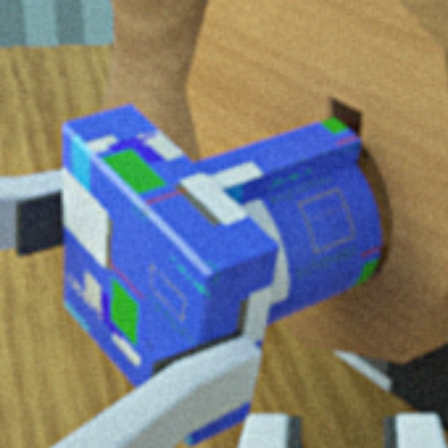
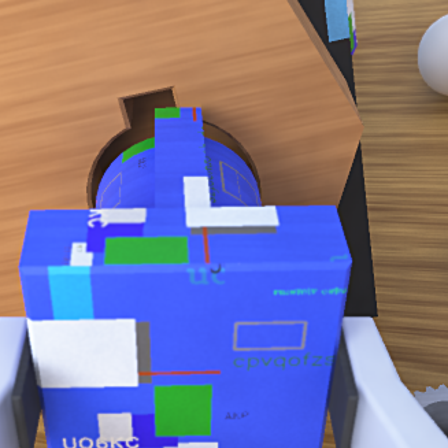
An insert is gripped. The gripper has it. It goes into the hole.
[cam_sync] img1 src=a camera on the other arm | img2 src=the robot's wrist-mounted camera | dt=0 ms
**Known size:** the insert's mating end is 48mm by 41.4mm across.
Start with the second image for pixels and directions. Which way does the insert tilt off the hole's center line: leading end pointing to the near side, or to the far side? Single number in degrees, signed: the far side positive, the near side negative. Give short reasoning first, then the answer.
If it were straight, the insert would be seen about 30° from end-on
It's seen about 33° from end-on
Its rear end leans 33 - 30 = 3° to the far side, so its leading end points to the near side
So: -3
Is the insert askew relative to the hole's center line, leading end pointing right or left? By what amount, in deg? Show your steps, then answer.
Leading end at (178, 208)
50 mm back along its center line: (183, 339)
If it were straight, that would be at (178, 331)
The difference has a component of 6.0 px right
At about 4.83 px/mm, that's 6.0 / 4.83 = 1.2 mm
Its rear end leans asin(1.2 / 50) = 1° that way, so its leading end points left
So: 1° left
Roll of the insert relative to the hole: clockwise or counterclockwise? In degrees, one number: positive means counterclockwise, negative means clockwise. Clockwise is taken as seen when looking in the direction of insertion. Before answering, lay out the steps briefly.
Across its leading end, its midline runs from (97, 209) to (259, 206)
Matched to the hole, that would run from (100, 224) to (258, 191)
So it's rolled about 13° clockwise
So: -13
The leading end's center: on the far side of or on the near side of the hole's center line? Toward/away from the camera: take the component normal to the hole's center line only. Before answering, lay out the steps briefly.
The second image: leading end at (178, 208), hole at (173, 197)
The first image: leading end at (328, 214), hole at (336, 205)
Let g be the gap along the axis, d the offset away from the second image's camera, and s the offset to the right in the second image
s ≈ 1.1 mm
In the second image it looks 2.6 mm out along the axis: 0.5 g + 0.87 d = 2.6
In the first image it looks 2.9 mm out along the axis: 0.79 g + 0.45 d - 0.42 s = 2.9
Solving: g = 3.8 mm, d = 0.8 mm
So: far side
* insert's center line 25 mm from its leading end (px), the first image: (255, 242)
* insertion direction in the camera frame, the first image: [0.75, -0.36, 0.55]
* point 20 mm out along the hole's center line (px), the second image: (173, 239)
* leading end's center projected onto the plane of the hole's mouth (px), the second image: (178, 200)
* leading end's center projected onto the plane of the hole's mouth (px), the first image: (338, 211)
